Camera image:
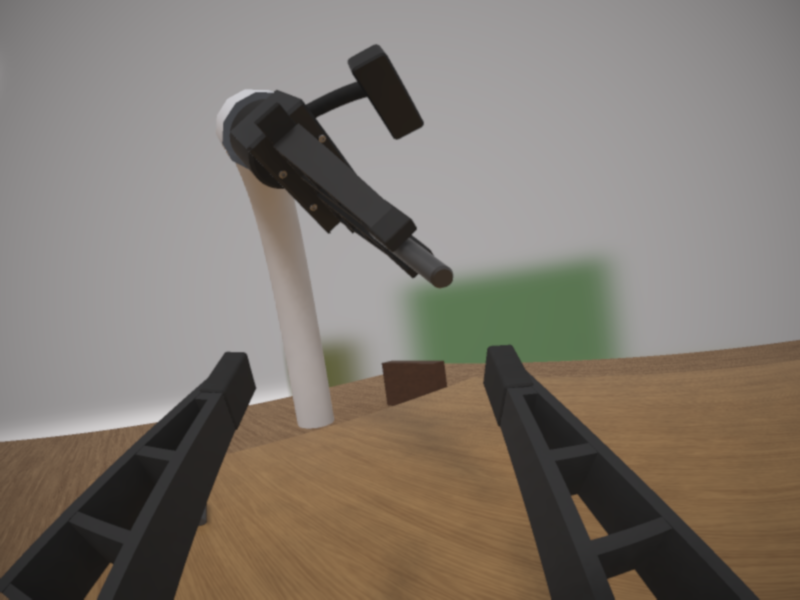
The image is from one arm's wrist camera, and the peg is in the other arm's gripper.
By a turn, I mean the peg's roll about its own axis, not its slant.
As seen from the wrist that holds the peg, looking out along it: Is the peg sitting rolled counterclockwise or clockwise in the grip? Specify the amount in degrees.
Clockwise, 14°
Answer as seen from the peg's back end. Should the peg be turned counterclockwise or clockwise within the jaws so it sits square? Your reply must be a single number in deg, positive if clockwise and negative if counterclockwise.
-14
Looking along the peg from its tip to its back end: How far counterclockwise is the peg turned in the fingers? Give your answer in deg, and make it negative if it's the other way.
14
